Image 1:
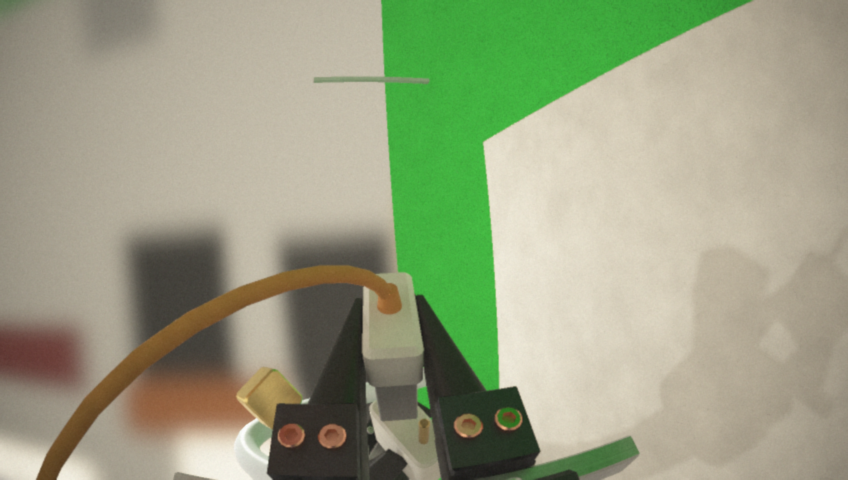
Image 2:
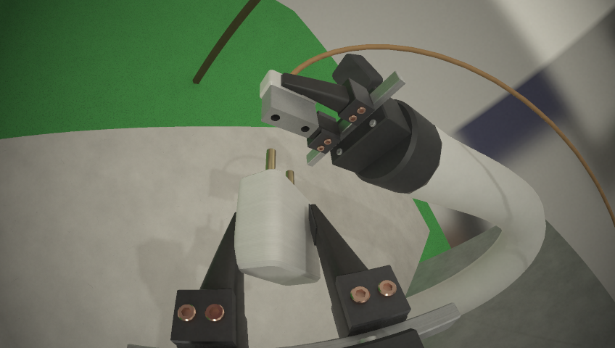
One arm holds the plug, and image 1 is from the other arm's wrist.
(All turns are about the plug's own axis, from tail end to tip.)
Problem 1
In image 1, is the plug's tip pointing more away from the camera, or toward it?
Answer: Toward
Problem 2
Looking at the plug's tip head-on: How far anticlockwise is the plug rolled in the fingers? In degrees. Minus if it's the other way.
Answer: -27
